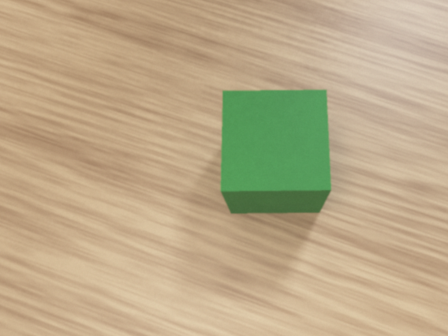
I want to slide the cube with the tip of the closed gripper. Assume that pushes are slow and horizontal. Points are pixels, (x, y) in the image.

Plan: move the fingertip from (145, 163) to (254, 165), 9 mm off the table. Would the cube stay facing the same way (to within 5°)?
Yes
